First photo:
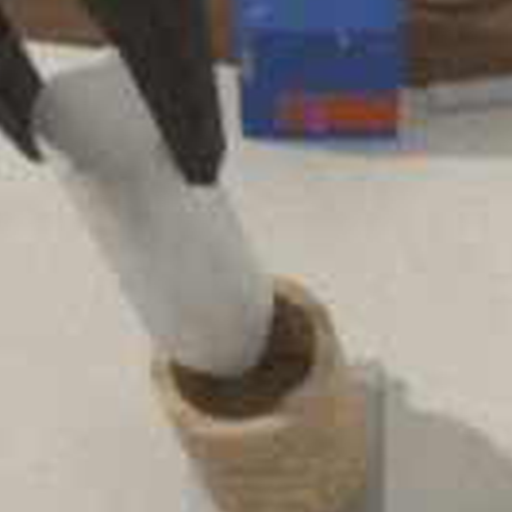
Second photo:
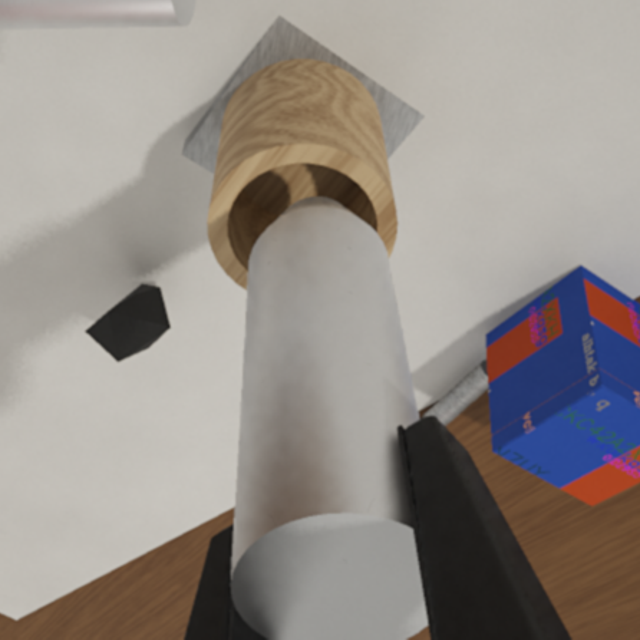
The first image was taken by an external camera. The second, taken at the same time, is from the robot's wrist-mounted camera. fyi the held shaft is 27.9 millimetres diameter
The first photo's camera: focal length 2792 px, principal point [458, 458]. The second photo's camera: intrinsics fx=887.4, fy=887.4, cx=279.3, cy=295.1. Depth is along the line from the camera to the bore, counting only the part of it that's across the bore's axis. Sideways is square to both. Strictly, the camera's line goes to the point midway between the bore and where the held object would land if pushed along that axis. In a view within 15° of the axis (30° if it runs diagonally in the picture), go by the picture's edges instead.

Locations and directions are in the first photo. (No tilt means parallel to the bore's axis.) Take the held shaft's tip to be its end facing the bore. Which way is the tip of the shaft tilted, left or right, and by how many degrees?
Right, 3 degrees

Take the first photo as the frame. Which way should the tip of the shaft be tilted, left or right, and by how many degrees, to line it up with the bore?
Left, 3 degrees

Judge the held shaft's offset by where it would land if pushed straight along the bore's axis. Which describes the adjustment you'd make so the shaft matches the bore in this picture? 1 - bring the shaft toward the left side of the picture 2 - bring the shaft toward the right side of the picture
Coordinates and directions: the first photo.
2

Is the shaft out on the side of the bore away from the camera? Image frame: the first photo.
Yes
